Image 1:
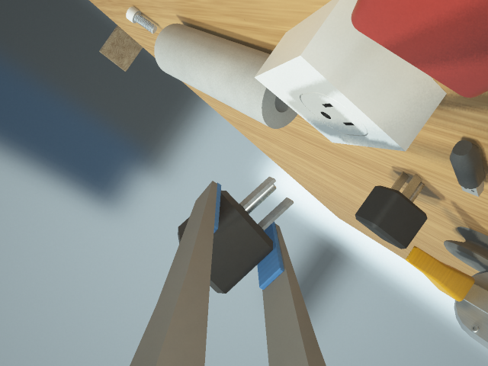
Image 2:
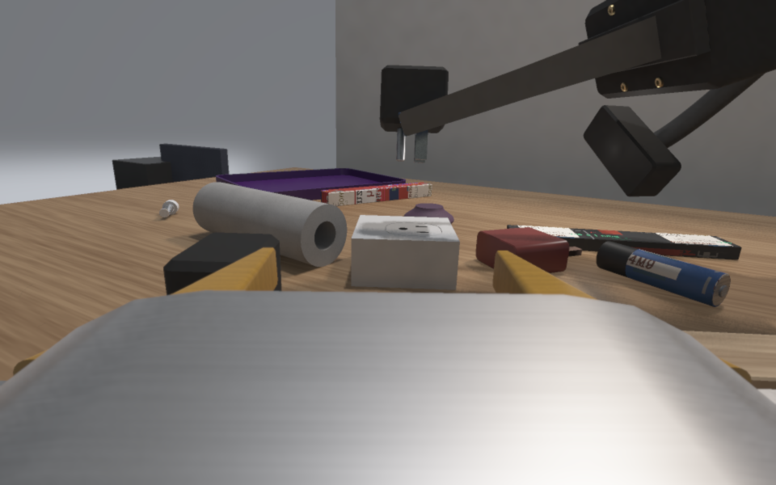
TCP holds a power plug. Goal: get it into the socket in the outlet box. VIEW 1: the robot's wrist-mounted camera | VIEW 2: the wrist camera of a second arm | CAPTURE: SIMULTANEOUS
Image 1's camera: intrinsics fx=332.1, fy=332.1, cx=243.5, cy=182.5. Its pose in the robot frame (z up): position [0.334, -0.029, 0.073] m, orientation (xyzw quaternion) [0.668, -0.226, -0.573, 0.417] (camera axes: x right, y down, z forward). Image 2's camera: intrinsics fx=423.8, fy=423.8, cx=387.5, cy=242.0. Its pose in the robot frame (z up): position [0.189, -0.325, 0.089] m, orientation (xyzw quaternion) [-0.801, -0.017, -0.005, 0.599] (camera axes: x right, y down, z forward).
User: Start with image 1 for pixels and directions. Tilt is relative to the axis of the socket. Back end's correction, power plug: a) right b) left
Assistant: a
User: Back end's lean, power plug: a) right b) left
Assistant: b
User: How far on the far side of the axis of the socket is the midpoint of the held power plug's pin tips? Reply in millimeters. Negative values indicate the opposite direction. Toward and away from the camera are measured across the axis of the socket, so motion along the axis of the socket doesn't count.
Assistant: 2.9
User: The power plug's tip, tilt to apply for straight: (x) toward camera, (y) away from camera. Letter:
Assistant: x
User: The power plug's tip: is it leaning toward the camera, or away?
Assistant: away
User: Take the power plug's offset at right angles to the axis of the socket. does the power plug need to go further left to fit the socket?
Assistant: no
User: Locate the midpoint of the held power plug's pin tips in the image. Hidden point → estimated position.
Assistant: (277,186)
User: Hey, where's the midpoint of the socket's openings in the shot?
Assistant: (332,115)
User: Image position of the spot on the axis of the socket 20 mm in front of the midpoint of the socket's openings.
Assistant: (305,152)
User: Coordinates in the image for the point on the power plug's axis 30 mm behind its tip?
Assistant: (227,232)
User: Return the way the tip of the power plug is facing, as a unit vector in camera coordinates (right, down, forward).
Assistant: [0.74, -0.67, 0.07]
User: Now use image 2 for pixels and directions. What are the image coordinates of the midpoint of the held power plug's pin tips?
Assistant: (410,161)
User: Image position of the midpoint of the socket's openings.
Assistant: (413,229)
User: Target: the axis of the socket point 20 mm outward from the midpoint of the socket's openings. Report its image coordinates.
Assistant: (414,195)
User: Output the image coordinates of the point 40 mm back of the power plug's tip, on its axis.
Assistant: (413,88)
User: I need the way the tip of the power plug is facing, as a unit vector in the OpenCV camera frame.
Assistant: [-0.04, 1.00, 0.06]
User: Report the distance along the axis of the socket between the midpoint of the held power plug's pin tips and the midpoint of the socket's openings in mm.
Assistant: 38.9 mm
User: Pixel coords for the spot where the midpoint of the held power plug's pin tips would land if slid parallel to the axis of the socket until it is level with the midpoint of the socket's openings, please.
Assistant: (407,228)
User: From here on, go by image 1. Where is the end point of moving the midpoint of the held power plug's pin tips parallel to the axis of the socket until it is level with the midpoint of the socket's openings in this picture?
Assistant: (328,115)
